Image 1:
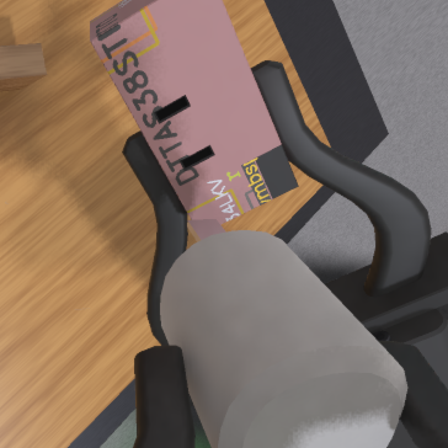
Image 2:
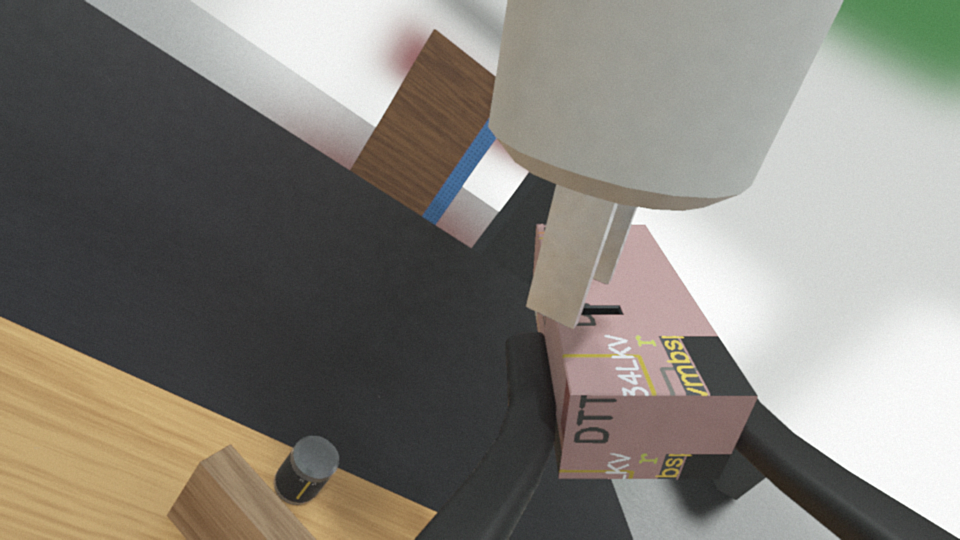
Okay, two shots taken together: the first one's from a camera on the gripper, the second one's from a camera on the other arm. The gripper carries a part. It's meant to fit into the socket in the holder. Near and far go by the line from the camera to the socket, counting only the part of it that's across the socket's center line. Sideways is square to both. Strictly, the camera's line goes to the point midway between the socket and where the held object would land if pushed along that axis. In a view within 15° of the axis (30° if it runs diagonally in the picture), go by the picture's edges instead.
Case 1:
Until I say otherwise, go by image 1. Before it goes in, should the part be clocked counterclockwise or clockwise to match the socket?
counterclockwise
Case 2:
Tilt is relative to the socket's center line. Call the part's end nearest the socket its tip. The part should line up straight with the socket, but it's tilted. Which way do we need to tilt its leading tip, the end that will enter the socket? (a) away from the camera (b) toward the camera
b
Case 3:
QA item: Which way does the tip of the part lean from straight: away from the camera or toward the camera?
The tip leans 2° away from the camera.
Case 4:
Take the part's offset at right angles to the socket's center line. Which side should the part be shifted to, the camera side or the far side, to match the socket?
The camera side, 20.7 mm.
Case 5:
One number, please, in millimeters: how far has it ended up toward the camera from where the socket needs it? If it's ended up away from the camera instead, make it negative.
-20.7 mm
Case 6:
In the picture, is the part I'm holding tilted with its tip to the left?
Yes
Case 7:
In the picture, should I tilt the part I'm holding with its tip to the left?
No
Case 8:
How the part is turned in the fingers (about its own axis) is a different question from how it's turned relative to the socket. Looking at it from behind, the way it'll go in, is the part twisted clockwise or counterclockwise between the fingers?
clockwise
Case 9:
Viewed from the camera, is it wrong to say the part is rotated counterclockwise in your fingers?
Yes
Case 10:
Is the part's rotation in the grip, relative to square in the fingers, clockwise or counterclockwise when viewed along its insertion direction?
Clockwise
